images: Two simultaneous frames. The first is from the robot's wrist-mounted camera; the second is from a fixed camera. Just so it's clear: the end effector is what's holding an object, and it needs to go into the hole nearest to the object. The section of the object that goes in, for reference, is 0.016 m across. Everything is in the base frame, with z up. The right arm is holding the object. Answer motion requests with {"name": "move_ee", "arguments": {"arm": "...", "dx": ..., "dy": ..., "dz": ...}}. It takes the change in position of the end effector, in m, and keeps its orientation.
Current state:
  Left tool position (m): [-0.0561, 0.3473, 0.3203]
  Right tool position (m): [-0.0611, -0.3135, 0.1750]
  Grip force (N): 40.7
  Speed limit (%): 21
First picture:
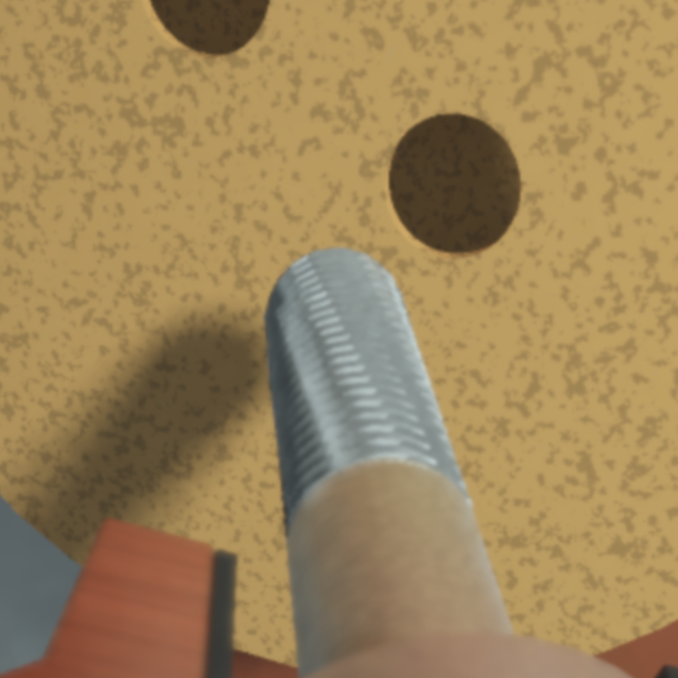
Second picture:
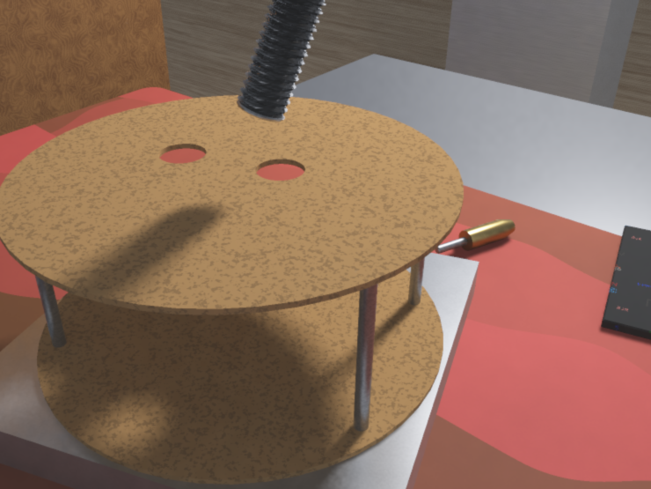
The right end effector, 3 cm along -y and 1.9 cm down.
{"name": "move_ee", "arguments": {"arm": "right", "dx": 0.0000, "dy": -0.0300, "dz": -0.0190}}
